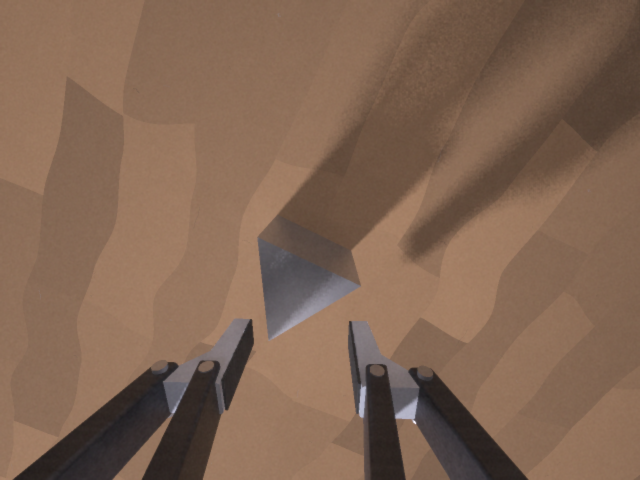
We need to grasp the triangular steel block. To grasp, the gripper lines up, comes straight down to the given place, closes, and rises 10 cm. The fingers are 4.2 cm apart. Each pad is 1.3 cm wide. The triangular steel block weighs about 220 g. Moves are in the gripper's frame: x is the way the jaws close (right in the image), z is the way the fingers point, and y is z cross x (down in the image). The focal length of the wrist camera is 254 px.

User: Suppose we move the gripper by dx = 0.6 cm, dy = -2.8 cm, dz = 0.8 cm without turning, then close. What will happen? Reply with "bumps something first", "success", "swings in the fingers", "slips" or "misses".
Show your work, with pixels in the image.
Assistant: Open fingertips: (266, 266) and (362, 268)
Their height above the table: 1.7 cm
Way in: clear.
The fingers overlap it by 2.1 cm from their tips.
Width at the pads: 3.5 cm
Once gripped, the pads press on it head-on.
Weight: about 220 g
Center of mass: (300, 269), 0.6 cm horizontally from the middle of where it's gripped
The pads can hold that.
Answer: success

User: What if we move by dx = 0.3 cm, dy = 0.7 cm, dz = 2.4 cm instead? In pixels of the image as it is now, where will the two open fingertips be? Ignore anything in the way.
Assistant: (272, 313) and (350, 315)

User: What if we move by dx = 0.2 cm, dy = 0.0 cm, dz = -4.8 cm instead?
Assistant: (212, 446) and (371, 451)

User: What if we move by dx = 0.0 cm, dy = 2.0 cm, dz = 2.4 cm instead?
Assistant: (267, 334) and (343, 336)

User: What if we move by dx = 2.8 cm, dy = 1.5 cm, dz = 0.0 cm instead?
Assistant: (316, 360) and (408, 362)

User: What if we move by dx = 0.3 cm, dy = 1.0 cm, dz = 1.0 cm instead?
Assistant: (267, 336) and (352, 338)

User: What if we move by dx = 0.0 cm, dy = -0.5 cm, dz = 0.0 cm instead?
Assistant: (252, 322) and (348, 324)
